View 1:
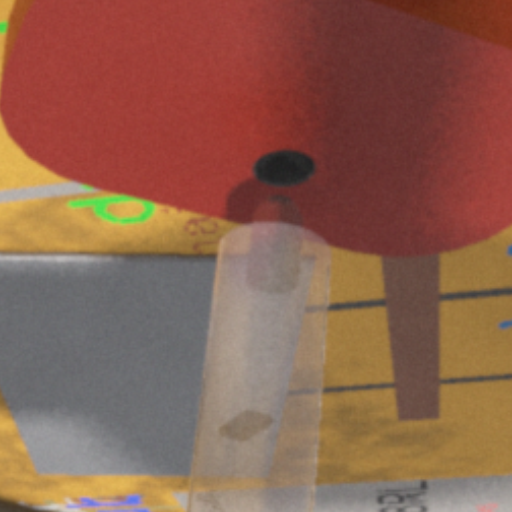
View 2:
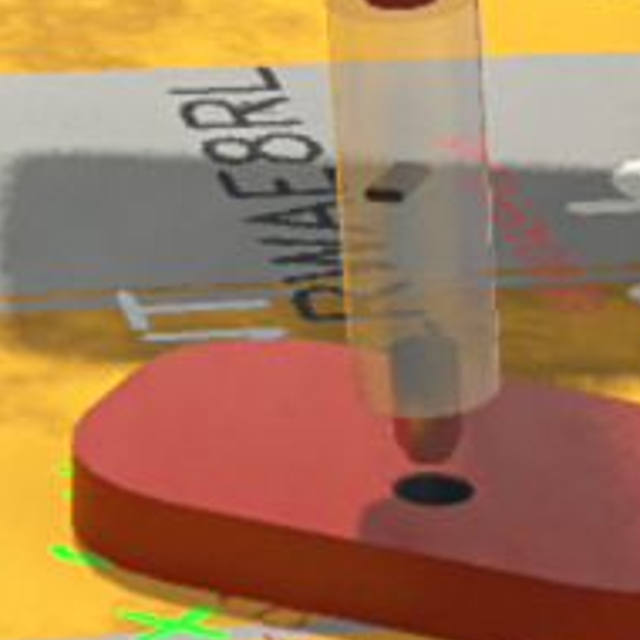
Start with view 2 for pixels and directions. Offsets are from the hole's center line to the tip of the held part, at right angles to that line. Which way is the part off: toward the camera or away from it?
Toward the camera, 1.4 mm.
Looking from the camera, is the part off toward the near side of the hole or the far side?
Near side
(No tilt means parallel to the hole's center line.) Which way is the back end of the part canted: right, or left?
It's canted left.
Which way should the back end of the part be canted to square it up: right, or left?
It should be canted right.
